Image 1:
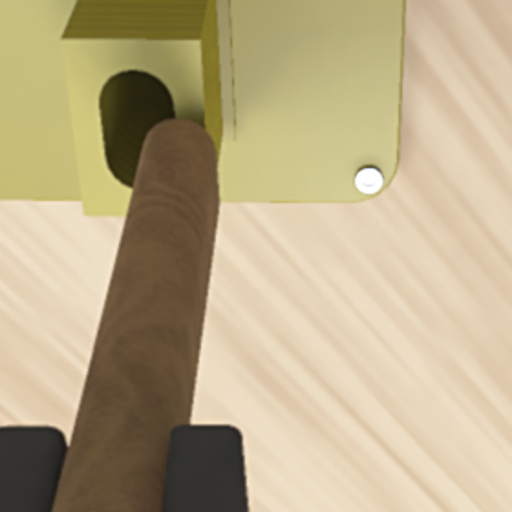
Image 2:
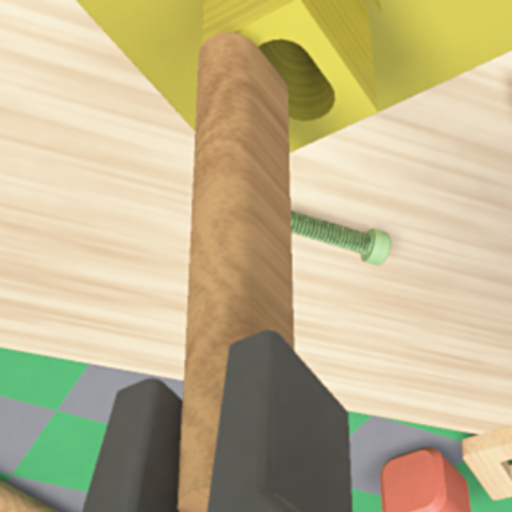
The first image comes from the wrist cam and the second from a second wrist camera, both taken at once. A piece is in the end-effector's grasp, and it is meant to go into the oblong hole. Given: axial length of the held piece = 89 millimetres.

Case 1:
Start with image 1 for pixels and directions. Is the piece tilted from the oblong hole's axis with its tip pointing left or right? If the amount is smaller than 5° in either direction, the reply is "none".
none
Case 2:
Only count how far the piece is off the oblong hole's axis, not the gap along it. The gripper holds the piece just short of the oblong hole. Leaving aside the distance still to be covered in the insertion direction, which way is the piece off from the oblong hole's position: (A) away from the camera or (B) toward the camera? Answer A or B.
A
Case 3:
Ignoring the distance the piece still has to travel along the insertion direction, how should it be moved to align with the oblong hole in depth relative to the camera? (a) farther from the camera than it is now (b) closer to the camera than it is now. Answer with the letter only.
b
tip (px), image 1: [182, 178]
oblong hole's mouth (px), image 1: [139, 132]
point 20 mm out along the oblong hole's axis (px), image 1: [123, 194]
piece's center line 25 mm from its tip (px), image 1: [166, 260]
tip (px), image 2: [244, 75]
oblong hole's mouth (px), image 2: [293, 81]
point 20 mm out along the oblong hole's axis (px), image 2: [295, 158]
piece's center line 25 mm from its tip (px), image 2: [243, 174]
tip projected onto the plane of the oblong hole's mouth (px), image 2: [244, 69]
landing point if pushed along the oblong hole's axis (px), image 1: [183, 173]
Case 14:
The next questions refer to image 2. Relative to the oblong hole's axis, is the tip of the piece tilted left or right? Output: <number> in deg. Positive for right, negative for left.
0
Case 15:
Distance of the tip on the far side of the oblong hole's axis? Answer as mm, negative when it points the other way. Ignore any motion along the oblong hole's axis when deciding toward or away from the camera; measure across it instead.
-2
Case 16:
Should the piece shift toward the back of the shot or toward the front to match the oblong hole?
Toward the back
